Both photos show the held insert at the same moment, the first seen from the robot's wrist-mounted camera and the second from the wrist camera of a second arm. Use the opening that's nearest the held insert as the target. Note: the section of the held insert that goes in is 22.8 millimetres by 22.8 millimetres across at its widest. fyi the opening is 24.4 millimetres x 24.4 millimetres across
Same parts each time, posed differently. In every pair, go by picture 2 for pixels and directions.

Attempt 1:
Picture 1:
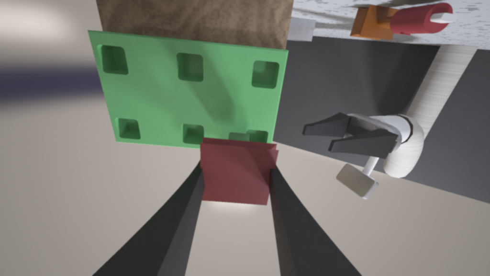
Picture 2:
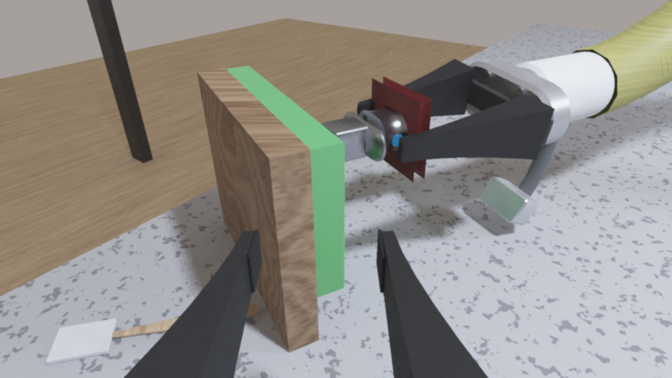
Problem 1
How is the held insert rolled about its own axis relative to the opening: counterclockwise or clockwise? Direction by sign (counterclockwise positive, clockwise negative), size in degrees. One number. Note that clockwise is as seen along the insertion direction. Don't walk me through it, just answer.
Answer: -1
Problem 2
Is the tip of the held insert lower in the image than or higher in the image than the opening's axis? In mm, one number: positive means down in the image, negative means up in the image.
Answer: -9.7
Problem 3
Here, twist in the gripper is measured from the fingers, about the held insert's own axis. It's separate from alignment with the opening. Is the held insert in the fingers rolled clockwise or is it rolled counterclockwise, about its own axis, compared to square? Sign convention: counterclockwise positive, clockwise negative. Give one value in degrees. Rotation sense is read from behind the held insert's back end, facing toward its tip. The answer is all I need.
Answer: -6
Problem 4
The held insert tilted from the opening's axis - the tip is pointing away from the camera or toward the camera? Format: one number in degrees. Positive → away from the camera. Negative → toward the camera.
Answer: 1
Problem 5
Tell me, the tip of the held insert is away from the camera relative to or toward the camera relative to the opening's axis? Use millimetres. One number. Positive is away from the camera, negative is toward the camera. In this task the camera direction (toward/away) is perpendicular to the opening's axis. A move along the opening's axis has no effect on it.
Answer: 16.8
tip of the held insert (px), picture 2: (328, 143)
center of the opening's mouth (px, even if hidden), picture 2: (331, 158)

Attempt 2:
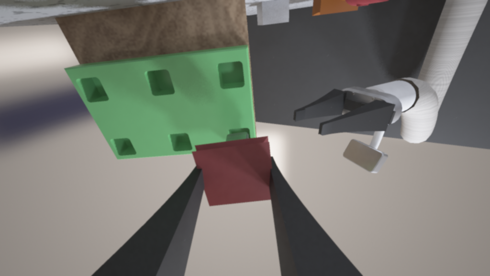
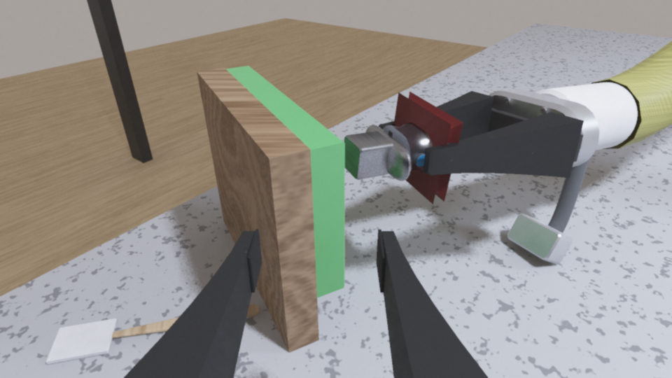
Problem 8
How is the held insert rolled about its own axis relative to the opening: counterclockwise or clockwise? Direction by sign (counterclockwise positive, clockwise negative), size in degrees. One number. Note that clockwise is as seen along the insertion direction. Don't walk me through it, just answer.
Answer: 2
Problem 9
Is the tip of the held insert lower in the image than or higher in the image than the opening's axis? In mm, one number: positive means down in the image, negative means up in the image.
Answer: 2.4
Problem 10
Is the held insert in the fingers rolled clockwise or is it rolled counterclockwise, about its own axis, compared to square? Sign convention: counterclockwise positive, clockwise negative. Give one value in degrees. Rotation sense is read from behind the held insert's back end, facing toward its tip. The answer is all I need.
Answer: 8
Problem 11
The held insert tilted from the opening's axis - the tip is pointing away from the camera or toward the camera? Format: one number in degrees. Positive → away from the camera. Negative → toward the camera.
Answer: -1
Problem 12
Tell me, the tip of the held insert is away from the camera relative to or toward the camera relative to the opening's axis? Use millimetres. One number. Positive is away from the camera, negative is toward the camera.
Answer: 1.8
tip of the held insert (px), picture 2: (350, 157)
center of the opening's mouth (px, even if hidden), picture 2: (331, 158)

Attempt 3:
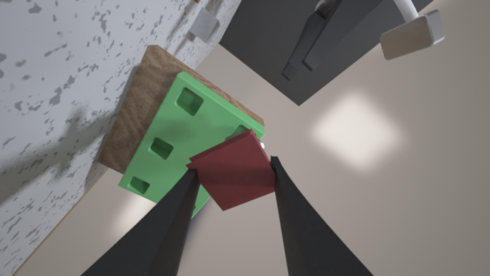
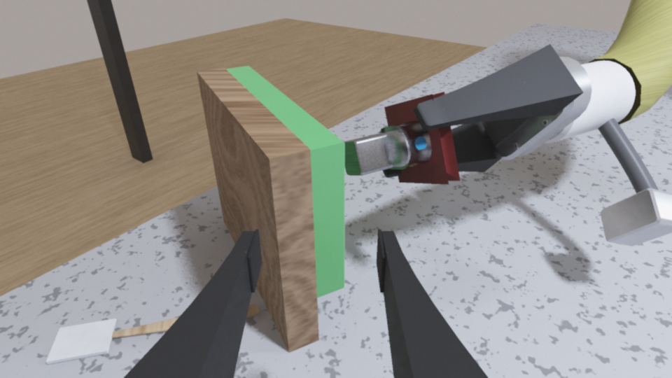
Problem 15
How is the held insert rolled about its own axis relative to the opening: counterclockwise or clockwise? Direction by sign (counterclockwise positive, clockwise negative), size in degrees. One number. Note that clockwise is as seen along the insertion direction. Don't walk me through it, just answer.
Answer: -26
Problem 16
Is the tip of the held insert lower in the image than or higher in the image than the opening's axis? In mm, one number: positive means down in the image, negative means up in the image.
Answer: 3.0
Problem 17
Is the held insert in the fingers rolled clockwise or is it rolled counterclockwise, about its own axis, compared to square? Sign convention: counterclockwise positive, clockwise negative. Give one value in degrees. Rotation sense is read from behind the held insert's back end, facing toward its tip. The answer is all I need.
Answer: 28
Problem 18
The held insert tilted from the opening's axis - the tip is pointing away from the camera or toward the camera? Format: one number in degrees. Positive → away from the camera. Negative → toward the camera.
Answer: 0
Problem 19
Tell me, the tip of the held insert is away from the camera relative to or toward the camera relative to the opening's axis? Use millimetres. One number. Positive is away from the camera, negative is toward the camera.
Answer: 3.8
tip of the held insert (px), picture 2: (350, 158)
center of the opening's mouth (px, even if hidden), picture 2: (331, 158)

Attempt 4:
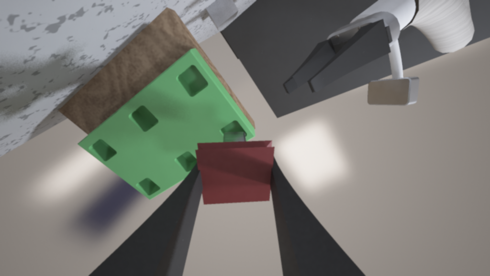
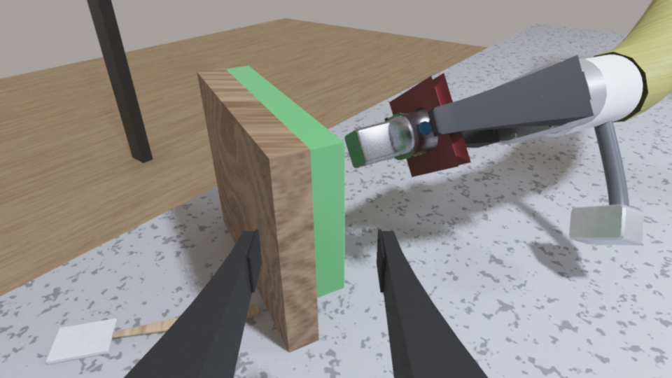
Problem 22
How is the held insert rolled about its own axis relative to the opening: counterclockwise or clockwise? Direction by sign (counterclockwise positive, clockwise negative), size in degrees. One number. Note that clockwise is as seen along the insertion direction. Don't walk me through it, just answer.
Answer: -34
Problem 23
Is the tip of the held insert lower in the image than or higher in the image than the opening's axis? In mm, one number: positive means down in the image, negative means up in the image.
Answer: -1.8
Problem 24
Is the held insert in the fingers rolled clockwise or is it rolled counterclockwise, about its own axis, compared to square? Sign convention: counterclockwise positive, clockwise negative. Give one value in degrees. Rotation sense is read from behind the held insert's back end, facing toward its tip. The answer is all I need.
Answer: 0
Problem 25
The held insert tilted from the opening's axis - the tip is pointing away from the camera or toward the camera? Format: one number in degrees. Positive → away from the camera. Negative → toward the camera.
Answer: 3
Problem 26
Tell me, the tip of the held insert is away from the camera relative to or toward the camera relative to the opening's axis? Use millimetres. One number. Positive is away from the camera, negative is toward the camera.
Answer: -1.5
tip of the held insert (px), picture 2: (354, 149)
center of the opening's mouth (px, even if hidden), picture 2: (331, 158)
